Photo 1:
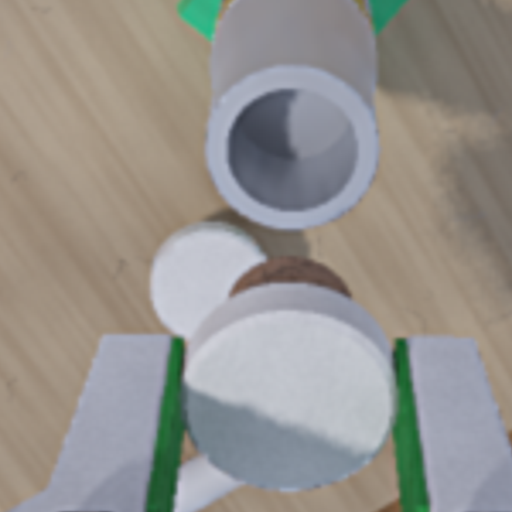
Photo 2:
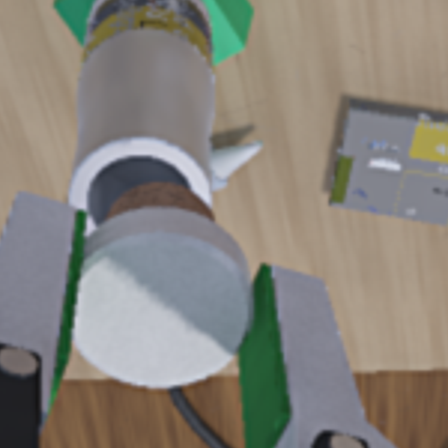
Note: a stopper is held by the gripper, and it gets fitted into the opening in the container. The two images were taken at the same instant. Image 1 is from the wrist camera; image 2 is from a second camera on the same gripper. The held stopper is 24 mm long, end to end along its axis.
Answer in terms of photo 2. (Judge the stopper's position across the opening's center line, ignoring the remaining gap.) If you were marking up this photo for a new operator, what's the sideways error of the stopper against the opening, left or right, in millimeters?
Right, 3.8 mm

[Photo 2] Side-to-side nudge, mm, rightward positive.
-3.8 mm

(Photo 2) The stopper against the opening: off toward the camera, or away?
toward the camera

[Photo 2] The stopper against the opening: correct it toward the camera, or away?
away
